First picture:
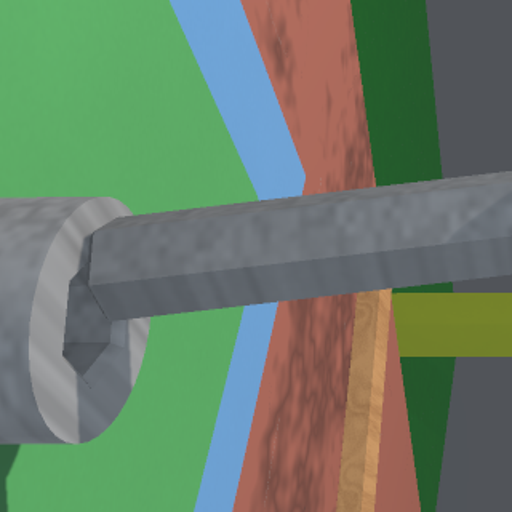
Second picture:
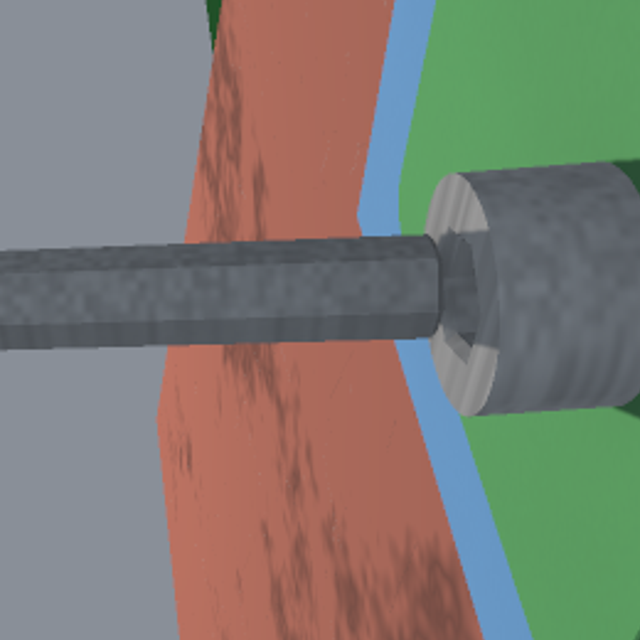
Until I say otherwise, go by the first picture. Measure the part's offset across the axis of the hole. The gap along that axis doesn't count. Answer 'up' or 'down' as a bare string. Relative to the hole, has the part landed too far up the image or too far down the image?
up

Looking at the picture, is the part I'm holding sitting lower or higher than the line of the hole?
higher

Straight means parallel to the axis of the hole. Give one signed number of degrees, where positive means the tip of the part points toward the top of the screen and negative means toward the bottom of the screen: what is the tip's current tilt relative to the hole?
-6

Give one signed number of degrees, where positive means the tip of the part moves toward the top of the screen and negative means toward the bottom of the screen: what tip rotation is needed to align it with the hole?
6

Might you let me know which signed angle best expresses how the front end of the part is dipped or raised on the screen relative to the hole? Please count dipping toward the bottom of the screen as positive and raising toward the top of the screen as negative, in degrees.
+6°

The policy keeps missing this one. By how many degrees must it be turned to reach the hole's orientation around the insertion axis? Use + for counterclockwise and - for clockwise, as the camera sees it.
12°
